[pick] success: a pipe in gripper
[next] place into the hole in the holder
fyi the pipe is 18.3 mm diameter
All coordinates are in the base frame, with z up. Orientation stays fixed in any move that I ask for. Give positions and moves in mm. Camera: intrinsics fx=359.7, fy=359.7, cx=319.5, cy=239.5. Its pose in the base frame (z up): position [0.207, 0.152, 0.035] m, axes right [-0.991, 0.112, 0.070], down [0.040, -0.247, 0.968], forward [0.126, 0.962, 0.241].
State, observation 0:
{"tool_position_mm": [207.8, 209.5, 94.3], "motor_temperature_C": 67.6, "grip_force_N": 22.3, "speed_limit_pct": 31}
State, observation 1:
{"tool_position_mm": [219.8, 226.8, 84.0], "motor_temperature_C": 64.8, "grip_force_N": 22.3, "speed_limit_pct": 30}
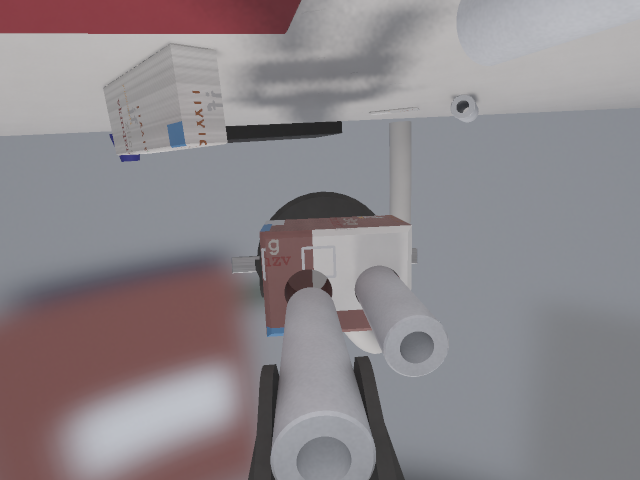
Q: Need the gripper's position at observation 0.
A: [207.8, 209.5, 94.3]

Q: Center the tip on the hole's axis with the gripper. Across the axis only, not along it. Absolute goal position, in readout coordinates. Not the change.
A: [220.1, 226.9, 80.4]
